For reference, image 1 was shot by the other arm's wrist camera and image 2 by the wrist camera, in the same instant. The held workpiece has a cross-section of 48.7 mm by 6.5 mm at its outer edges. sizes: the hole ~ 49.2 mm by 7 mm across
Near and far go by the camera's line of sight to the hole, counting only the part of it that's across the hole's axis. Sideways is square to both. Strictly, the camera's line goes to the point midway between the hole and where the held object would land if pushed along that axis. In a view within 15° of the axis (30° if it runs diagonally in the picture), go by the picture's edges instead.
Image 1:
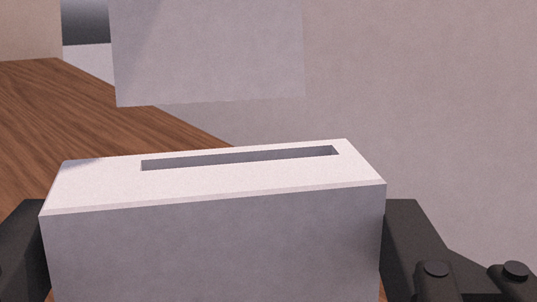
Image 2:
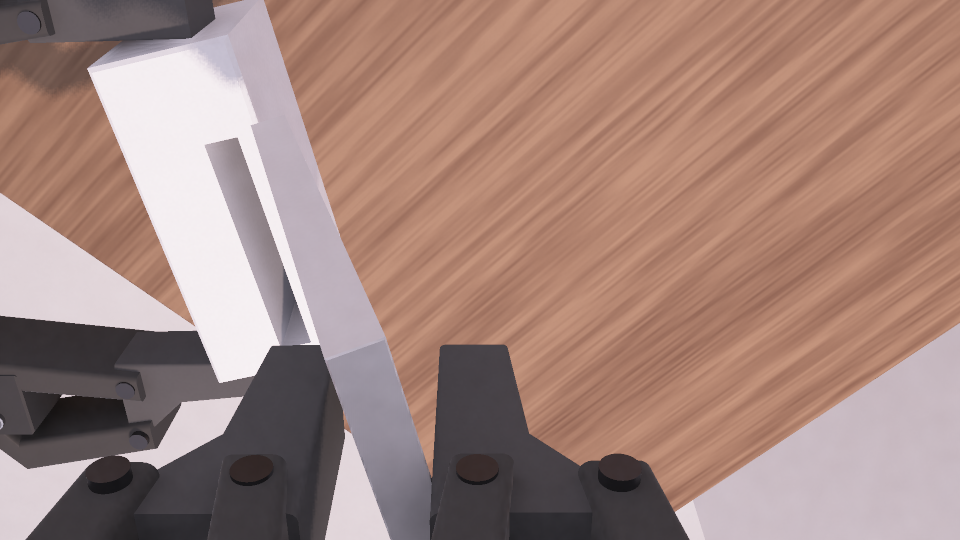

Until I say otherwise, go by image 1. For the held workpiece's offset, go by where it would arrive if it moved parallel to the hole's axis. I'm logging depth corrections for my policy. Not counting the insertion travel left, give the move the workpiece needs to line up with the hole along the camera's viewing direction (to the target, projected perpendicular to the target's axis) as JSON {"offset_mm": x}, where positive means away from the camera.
{"offset_mm": -13.0}
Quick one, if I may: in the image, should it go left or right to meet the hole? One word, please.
right
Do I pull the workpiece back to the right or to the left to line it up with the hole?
right
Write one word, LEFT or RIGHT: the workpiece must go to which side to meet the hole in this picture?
RIGHT
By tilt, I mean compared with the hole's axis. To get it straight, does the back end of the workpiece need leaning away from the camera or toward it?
Toward the camera
